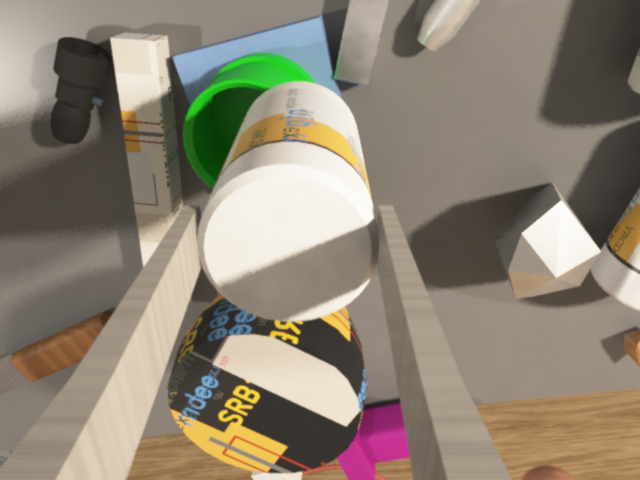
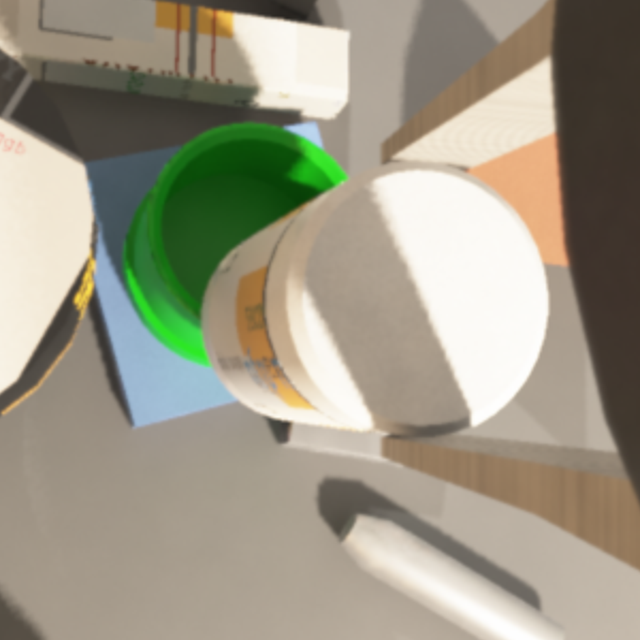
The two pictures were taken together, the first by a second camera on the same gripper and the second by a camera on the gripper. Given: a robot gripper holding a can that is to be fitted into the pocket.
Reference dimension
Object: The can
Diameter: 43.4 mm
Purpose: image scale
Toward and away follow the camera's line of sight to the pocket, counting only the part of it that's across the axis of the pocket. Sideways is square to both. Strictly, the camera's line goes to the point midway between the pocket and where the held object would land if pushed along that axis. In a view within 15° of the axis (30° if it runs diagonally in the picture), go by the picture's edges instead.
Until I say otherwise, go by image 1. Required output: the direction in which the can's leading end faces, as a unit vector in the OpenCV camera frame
[0.00, -0.49, 0.87]

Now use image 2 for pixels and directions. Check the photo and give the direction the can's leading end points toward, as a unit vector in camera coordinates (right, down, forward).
[-0.36, 0.00, 0.93]

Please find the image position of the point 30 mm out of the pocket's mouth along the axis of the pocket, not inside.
(289, 196)

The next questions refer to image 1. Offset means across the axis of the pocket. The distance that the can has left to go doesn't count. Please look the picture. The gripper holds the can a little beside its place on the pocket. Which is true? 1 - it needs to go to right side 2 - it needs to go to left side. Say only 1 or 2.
2

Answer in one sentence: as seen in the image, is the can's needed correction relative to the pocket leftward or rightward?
Its needed correction is leftward.

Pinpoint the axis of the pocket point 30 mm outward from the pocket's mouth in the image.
(225, 173)

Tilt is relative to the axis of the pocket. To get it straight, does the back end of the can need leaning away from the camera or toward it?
Away from the camera

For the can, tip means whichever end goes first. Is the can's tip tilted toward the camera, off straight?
No.

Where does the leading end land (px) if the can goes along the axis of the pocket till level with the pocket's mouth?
(302, 132)

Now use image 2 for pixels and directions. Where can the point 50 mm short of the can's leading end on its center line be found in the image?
(361, 311)

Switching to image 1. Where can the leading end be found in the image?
(300, 138)

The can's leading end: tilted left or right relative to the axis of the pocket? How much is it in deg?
Left, 5 degrees

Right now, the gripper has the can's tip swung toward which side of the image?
Left

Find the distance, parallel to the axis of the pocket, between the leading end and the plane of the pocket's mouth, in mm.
8 mm

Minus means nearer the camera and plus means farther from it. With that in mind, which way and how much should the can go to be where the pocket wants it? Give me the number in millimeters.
+17 mm

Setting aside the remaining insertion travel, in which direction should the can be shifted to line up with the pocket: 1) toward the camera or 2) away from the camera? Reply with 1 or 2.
2

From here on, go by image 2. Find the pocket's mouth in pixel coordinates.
(260, 229)

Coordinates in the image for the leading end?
(296, 324)

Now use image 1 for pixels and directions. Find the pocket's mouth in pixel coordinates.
(245, 144)

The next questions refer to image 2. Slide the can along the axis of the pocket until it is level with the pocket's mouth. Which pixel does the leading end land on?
(288, 329)

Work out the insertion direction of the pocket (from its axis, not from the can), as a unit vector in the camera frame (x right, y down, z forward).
[-0.34, 0.11, 0.93]

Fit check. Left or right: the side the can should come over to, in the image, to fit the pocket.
Left

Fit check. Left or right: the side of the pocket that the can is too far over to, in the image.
Right

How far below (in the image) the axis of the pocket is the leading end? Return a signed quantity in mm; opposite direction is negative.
23
